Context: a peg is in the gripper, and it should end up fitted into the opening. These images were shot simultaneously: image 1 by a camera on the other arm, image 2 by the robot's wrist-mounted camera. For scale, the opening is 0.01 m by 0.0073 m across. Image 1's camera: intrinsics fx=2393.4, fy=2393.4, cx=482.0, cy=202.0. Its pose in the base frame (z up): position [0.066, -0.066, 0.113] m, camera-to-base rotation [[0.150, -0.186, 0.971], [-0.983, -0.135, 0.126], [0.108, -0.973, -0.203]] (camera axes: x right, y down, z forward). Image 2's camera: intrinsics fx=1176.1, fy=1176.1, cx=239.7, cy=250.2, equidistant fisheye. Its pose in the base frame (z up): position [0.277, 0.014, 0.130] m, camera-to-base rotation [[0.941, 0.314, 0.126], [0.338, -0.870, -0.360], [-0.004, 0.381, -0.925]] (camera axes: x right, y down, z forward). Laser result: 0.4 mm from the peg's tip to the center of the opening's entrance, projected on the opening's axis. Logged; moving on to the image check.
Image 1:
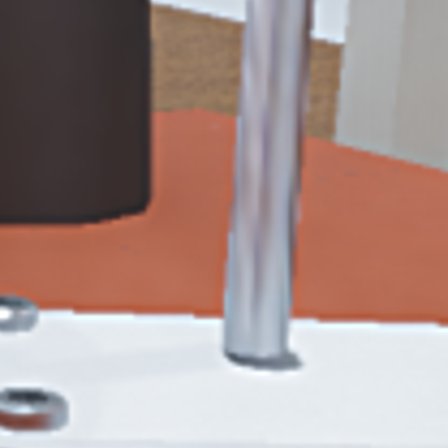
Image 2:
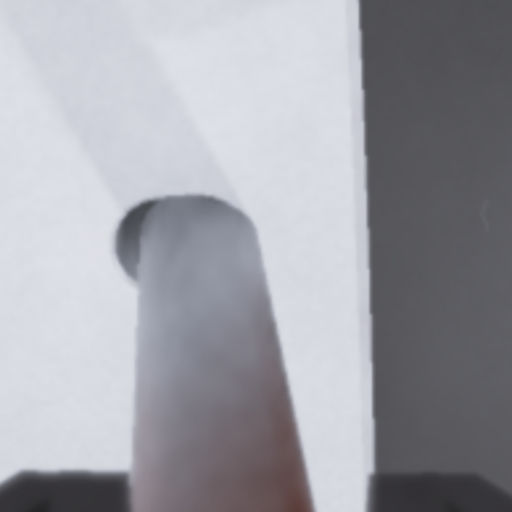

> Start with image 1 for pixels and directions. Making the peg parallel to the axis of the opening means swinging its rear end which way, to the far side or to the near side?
near side
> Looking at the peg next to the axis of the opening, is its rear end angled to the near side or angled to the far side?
far side
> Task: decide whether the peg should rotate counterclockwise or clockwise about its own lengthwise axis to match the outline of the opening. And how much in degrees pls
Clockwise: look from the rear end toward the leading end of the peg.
20.3 degrees counterclockwise
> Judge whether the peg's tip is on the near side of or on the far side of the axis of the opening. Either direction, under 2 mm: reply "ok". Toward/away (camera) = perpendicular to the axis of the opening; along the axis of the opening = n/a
ok
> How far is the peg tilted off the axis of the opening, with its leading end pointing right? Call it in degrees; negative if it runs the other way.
0.9
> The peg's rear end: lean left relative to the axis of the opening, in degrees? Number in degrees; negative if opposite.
0.9
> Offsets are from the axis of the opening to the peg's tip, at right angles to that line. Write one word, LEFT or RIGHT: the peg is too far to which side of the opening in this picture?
LEFT
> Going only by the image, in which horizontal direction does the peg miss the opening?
Leftward
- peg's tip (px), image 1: x=255, y=346
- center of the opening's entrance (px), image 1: x=263, y=355
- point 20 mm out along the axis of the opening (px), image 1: x=282, y=152
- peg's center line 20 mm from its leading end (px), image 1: x=270, y=141
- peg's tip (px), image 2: x=199, y=238
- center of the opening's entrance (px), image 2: x=181, y=246
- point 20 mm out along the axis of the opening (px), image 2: x=164, y=375
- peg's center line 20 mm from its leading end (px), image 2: x=210, y=365
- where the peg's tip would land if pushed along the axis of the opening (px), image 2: x=200, y=236
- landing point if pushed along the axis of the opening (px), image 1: x=254, y=351
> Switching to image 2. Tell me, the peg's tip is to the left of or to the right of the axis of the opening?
right
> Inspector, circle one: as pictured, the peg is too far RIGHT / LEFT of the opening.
Right
